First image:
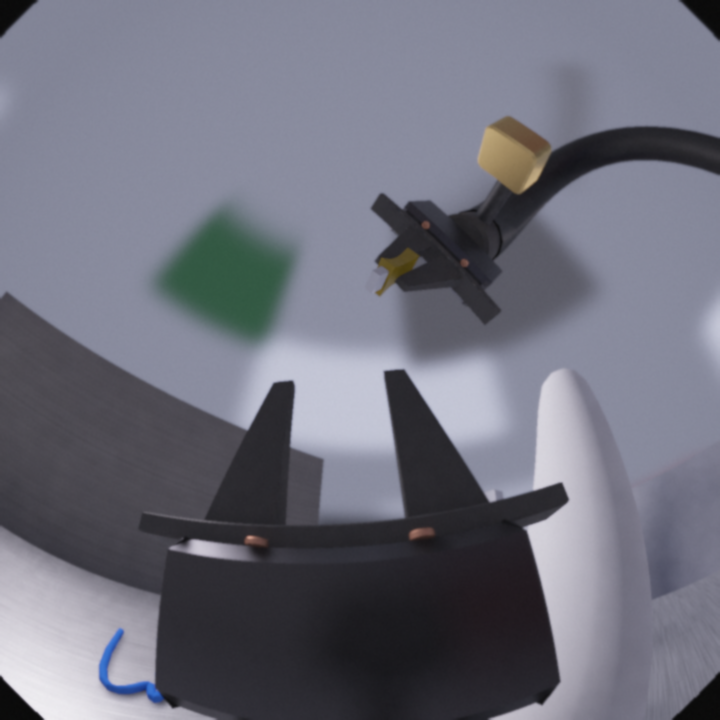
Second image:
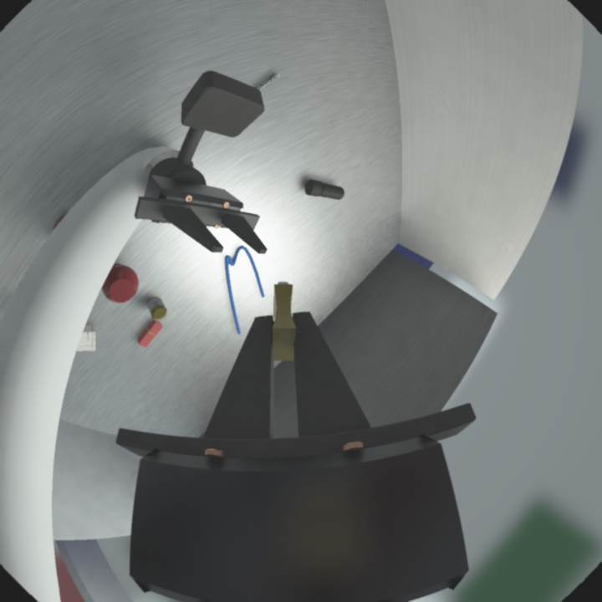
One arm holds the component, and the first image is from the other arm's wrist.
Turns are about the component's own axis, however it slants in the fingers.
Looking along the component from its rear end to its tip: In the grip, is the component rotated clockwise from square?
yes
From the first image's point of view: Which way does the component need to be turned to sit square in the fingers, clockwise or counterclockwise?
clockwise
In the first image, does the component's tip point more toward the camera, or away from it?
toward
